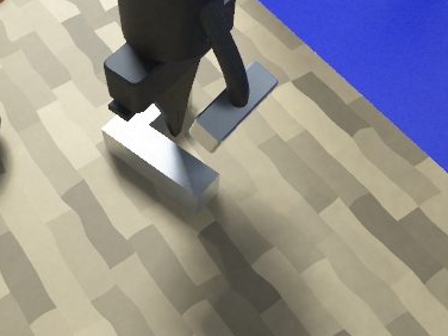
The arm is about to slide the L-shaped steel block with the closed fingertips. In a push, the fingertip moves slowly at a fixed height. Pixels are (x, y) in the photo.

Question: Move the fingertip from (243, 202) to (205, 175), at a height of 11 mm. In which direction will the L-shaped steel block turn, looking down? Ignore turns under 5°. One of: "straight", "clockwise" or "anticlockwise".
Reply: straight
